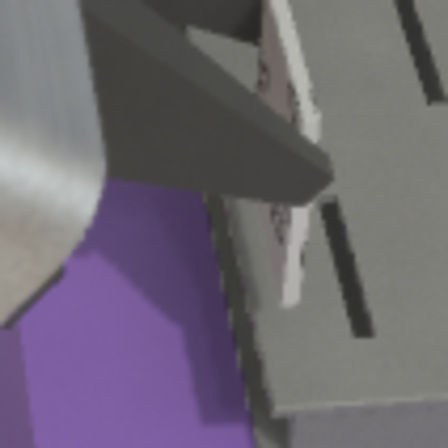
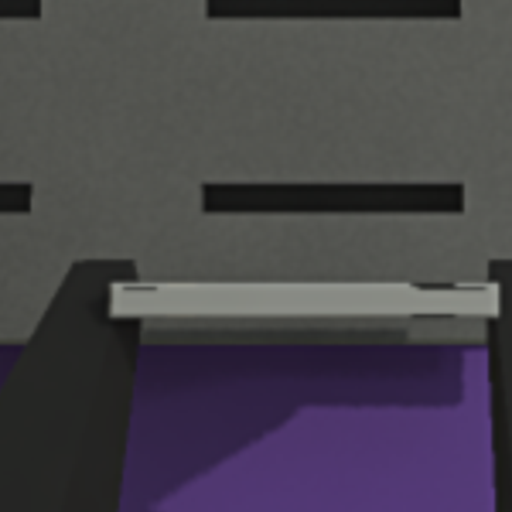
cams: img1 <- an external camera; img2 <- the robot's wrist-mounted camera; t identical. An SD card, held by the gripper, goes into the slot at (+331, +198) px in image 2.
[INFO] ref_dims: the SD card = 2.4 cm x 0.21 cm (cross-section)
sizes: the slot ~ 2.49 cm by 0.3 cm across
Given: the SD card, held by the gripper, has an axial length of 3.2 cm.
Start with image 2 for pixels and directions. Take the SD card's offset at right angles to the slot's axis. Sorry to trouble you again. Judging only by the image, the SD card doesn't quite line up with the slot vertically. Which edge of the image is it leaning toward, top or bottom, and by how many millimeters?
Bottom, 10 mm

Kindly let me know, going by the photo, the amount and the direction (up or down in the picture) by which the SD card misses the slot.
Down, 10 mm
